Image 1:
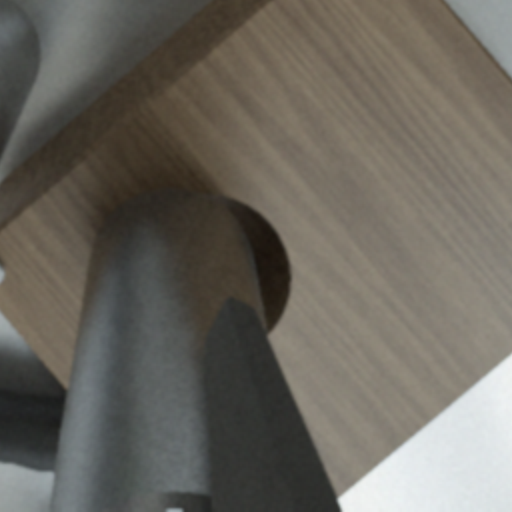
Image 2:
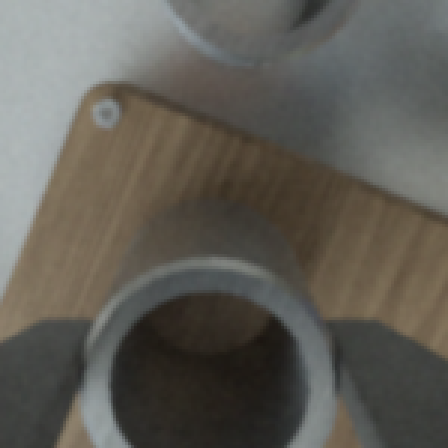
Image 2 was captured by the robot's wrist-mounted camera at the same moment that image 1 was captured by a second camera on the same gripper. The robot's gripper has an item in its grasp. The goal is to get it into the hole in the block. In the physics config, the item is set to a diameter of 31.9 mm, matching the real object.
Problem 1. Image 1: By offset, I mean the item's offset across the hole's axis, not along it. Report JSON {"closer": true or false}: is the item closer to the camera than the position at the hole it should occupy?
{"closer": true}

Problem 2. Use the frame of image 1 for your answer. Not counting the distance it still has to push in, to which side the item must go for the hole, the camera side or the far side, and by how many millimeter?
To the far side, 4 mm.

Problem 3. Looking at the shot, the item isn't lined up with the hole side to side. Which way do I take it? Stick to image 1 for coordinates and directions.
Right

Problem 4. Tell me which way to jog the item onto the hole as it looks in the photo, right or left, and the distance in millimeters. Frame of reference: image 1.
Right, 7 millimeters
